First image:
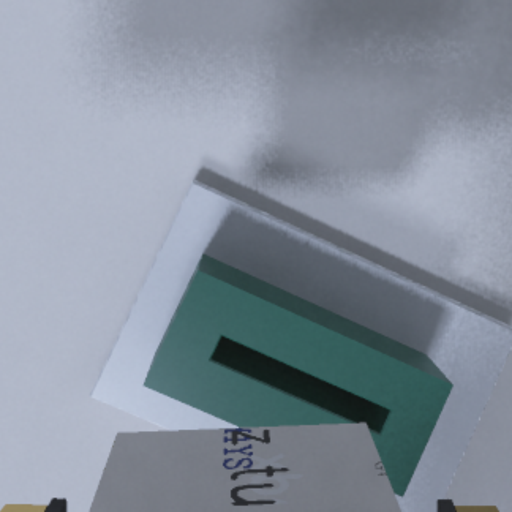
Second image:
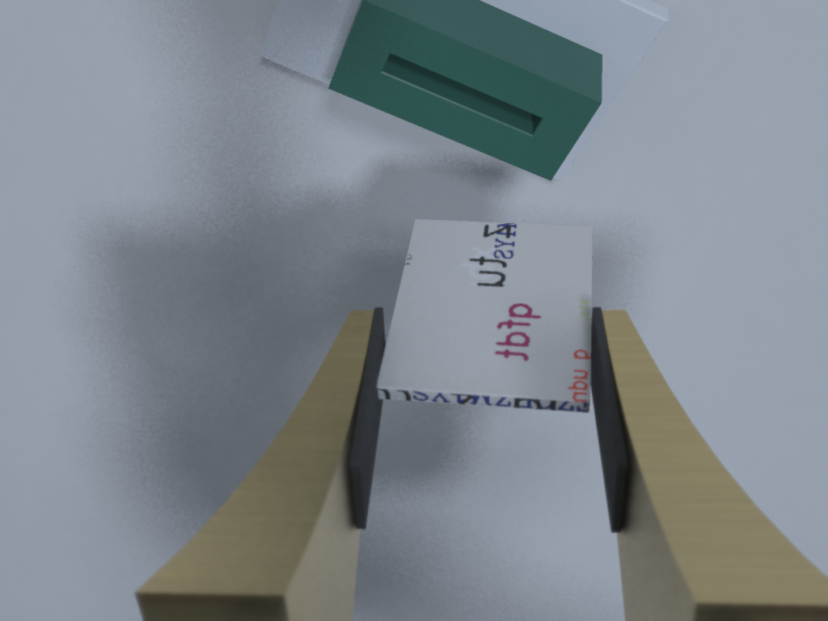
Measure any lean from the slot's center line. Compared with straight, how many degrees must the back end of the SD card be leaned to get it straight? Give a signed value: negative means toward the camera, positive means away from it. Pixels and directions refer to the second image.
+3°
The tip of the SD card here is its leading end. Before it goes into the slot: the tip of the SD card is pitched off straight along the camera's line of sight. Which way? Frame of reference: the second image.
Away from the lens
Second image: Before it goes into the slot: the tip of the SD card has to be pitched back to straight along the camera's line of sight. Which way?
Toward the lens
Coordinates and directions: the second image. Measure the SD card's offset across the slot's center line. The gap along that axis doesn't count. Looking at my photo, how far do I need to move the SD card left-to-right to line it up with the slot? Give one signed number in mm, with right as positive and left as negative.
-8.6 mm
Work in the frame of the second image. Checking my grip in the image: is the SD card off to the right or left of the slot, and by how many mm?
Right, 8.6 mm
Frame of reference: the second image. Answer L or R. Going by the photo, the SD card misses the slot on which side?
R
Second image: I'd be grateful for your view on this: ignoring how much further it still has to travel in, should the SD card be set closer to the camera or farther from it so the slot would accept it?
closer
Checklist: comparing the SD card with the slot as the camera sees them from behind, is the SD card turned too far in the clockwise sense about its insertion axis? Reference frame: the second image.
No
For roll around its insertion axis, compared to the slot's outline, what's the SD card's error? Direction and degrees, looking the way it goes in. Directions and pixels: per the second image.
Counterclockwise 25°
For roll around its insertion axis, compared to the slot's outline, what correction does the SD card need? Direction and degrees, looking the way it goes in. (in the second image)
Clockwise 25°
